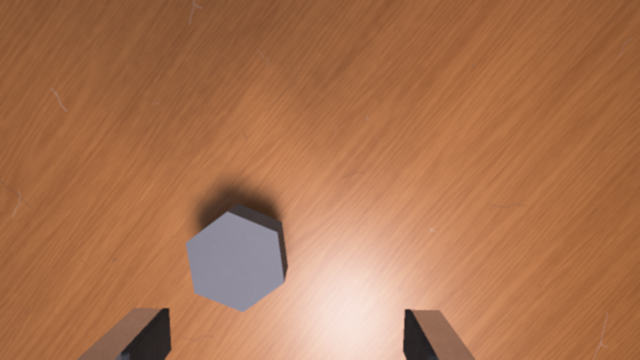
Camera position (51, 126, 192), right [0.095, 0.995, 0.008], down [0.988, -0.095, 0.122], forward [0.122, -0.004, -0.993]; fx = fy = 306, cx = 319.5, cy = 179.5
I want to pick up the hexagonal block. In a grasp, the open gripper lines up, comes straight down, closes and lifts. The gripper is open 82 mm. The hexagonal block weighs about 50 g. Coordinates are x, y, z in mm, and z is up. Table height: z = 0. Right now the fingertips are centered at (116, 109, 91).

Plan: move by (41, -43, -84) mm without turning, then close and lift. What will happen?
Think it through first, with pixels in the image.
Open fingertips: (176, 314) and (304, 315)
Their height above the table: 7 mm
Way in: clear.
Between the pads: nothing. They close 3 mm to the side of it.
Answer: The fingers miss it, and close on air.

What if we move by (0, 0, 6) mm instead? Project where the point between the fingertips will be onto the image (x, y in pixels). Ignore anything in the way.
(285, 340)

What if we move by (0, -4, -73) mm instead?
(293, 255)
